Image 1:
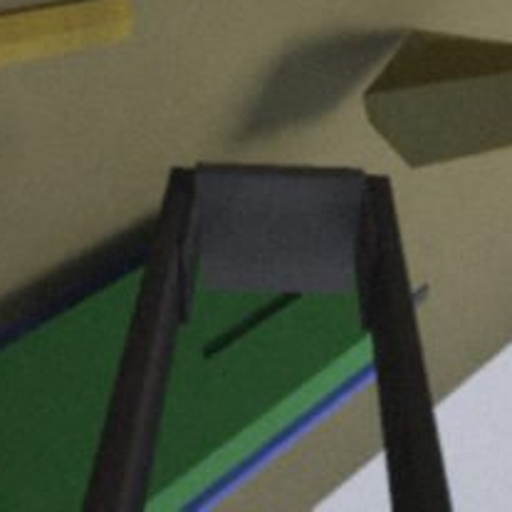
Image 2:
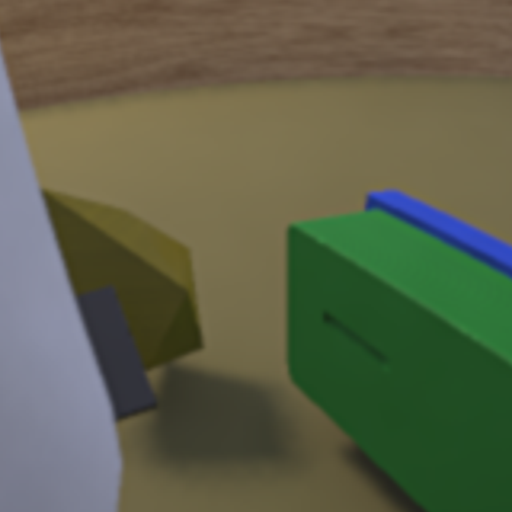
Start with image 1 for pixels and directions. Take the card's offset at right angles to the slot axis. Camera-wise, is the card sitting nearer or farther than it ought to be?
nearer
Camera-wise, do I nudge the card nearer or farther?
farther
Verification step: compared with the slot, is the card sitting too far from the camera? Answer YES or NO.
NO
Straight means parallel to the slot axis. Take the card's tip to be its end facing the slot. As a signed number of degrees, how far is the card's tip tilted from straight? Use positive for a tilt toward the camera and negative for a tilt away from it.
+6°
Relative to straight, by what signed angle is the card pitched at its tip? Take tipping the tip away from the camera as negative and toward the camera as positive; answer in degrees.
+6°
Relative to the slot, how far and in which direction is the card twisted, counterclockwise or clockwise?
It's twisted 34° clockwise.
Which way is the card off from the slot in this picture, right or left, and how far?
Right, 4.8 mm
